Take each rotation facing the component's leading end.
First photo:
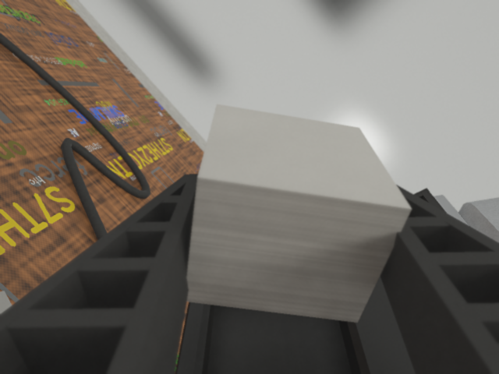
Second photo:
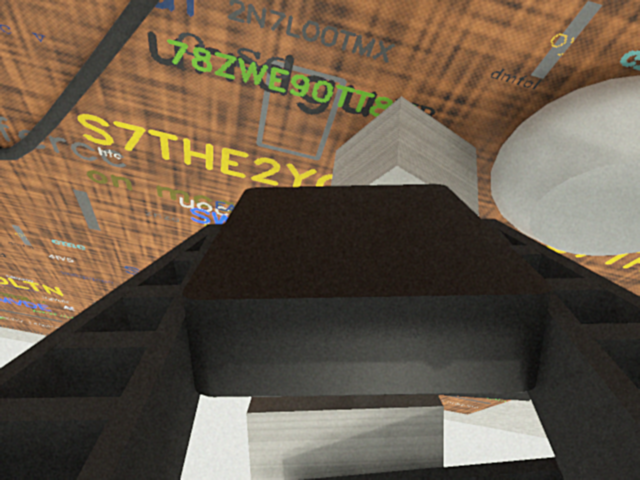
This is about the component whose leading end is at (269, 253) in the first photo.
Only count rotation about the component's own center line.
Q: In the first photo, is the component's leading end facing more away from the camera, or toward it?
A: Away
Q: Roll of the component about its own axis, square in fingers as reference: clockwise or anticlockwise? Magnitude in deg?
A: 0°
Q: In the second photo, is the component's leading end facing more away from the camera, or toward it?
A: Toward
